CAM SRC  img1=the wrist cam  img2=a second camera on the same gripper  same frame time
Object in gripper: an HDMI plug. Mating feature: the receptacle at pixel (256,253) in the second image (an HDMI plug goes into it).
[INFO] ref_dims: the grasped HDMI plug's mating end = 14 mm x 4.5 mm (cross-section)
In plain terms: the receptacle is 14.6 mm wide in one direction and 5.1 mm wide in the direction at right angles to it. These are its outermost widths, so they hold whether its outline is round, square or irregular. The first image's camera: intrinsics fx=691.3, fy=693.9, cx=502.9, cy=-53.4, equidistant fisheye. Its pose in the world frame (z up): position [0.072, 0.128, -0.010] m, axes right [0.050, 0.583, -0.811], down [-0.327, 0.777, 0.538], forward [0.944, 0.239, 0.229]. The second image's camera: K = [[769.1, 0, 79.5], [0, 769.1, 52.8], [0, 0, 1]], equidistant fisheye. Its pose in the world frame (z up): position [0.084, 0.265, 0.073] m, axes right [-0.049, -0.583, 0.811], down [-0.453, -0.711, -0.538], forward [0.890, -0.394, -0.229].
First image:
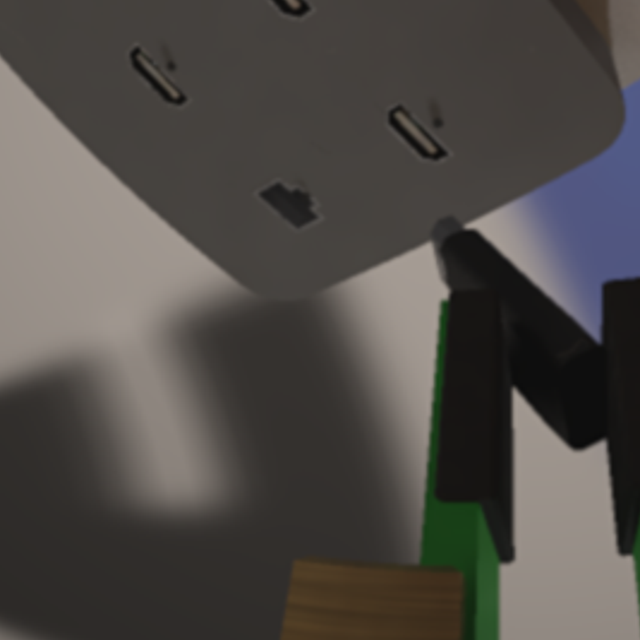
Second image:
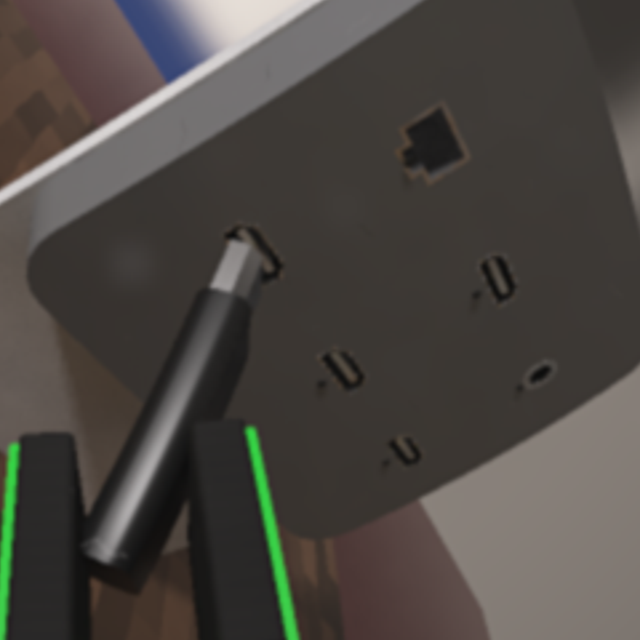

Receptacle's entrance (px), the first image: (415, 135)
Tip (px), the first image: (446, 252)
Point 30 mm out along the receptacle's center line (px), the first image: (395, 255)
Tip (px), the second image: (247, 272)
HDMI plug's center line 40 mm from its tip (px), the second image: (128, 533)
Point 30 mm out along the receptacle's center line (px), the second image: (295, 383)
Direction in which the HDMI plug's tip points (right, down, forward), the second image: [0.44, -0.61, 0.65]
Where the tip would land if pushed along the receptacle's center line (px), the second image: (225, 198)
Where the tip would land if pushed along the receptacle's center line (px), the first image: (452, 181)
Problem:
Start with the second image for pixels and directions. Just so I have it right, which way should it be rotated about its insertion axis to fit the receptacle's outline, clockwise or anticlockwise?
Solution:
Anticlockwise
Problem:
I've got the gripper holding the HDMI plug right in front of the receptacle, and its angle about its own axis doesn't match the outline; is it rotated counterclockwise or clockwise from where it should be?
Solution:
It's rotated 31° clockwise from where it should be.
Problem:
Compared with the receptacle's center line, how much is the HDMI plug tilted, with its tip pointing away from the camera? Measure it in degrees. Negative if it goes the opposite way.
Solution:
-9
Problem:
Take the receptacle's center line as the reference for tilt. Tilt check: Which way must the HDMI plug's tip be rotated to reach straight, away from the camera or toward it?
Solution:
The tip must be rotated 9° away from the camera.
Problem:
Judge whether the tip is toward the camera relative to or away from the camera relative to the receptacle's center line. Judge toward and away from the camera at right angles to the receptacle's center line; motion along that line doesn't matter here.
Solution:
Toward
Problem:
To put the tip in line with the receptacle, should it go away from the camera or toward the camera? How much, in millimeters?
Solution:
Away, 13.1 mm
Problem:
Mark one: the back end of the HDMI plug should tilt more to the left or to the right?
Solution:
right
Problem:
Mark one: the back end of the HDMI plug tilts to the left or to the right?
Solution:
left
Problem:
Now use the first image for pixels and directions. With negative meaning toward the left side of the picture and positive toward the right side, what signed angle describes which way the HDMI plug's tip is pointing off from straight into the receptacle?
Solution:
-23°
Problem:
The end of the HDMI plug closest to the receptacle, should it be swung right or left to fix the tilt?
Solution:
It should be swung right.
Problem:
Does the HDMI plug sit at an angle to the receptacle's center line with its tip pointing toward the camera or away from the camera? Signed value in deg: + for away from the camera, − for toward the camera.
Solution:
24
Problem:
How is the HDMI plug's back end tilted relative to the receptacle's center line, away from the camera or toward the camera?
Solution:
Toward
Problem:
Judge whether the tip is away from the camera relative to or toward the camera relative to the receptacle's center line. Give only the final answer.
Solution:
Away
